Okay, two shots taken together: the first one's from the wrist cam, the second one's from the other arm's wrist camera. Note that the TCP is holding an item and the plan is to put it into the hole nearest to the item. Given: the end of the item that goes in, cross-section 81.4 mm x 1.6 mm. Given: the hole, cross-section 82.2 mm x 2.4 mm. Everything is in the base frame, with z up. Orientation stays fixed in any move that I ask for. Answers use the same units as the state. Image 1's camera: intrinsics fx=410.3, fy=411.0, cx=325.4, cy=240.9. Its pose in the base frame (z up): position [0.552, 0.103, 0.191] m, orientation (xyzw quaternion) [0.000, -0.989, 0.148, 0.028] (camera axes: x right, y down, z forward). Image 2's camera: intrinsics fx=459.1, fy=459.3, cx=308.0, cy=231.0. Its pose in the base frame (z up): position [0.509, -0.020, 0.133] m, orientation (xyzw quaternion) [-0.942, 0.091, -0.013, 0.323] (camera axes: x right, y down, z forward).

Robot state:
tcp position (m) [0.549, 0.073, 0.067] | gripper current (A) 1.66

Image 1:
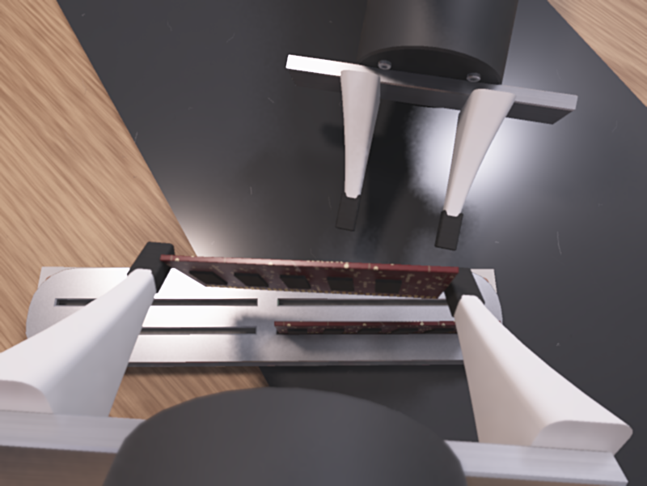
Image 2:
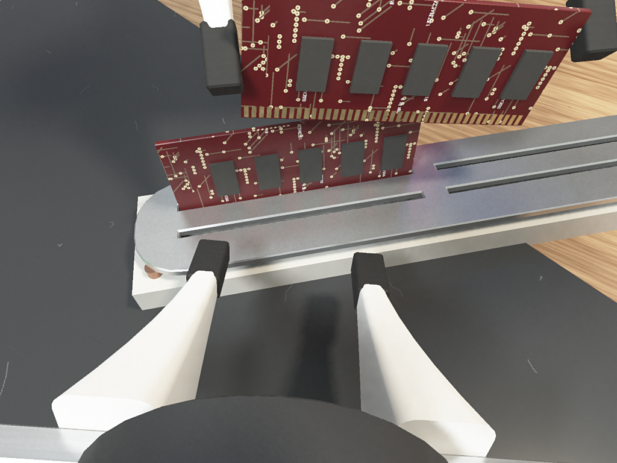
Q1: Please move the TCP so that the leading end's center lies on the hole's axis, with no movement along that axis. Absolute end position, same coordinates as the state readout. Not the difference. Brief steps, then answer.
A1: Now at [0.549, 0.073, 0.067]
Move by [-0.026, -0.001, 0.000]
x: 0.549 - 0.026 = 0.523
y: 0.073 - 0.001 = 0.072
z: 0.067 + 0.000 = 0.067
Answer: [0.523, 0.072, 0.067]
